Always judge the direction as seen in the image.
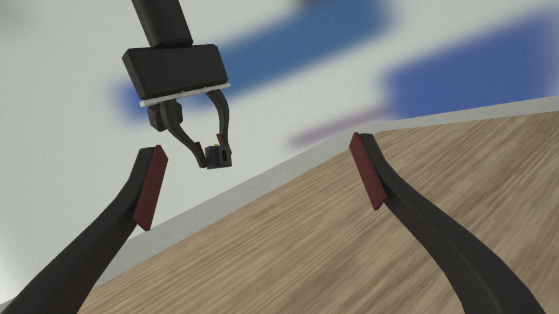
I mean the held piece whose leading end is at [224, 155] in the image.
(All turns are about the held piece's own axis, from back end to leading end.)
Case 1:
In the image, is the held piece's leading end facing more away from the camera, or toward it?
Toward
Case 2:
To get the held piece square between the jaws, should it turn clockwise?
No
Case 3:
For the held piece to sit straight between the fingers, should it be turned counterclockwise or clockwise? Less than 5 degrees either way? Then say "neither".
Counterclockwise
